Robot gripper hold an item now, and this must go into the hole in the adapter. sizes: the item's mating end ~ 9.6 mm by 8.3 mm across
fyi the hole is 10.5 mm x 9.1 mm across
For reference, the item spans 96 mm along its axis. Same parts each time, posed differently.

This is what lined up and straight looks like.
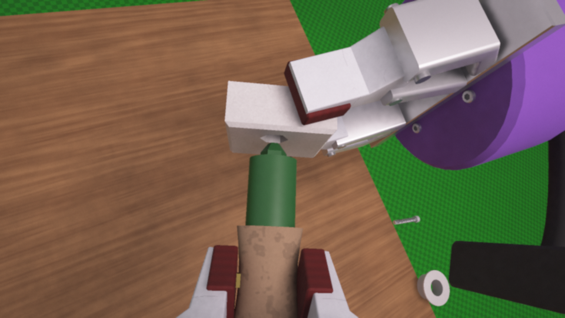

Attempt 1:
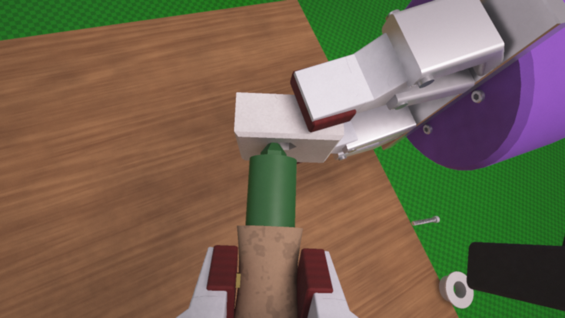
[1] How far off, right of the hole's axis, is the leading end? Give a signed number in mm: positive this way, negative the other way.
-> -3.4

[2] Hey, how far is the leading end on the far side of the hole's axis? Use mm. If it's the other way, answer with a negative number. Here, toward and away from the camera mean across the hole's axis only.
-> -3.4

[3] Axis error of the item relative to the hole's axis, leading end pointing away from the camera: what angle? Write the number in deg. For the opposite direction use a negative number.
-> 0

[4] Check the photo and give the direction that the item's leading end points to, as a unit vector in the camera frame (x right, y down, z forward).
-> [0.04, -0.97, 0.24]

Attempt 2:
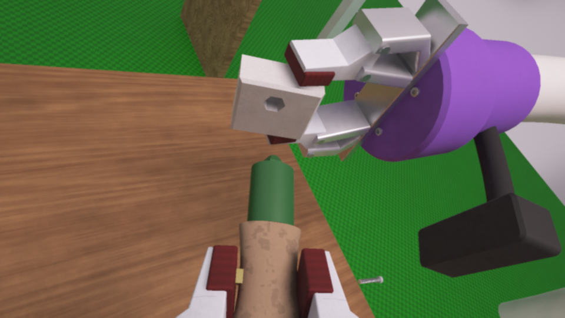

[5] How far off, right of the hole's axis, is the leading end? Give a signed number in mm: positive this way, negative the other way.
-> 0.0

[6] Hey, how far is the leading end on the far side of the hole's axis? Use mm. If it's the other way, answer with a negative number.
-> 0.0

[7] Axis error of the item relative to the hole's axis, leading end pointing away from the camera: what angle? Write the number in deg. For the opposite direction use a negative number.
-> -2

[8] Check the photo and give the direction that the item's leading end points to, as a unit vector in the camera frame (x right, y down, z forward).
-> [0.02, -0.86, 0.51]
